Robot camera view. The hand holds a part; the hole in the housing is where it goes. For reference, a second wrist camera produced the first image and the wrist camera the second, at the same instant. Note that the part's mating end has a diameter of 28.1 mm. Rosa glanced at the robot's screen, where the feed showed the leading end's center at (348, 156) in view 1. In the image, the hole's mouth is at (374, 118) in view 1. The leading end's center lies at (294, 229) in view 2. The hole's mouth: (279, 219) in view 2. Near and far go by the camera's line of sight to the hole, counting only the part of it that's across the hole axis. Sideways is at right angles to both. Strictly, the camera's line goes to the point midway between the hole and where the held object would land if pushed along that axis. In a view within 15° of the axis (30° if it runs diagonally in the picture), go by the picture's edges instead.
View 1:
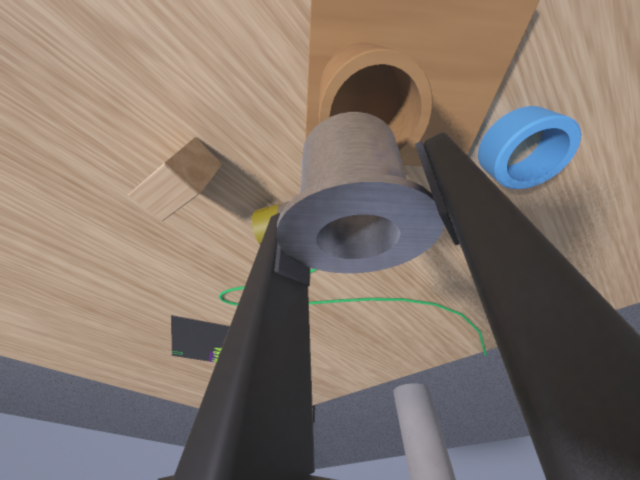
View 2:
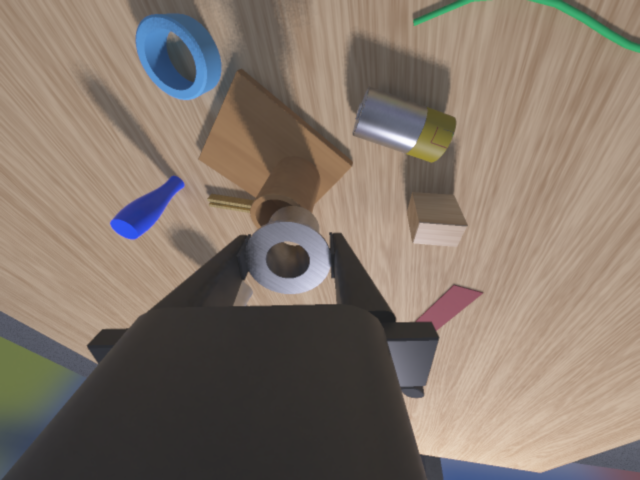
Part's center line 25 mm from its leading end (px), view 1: (355, 223)
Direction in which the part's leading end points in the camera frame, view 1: [-0.01, -0.83, 0.56]
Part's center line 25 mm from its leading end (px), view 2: (289, 254)
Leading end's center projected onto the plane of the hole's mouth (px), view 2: (298, 218)
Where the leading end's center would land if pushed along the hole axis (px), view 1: (346, 144)
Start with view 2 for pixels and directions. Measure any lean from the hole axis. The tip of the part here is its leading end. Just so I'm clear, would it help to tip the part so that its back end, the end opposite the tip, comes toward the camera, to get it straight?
No
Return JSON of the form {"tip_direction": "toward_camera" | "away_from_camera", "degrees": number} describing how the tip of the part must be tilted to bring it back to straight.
{"tip_direction": "toward_camera", "degrees": 16.7}
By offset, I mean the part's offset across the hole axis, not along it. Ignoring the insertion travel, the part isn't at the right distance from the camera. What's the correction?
Move it farther from the camera.
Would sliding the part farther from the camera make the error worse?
No
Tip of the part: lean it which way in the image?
Right
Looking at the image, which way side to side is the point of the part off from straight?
Left
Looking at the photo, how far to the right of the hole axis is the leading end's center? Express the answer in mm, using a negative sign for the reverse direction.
10
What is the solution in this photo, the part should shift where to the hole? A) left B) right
A
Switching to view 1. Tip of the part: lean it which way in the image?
Left
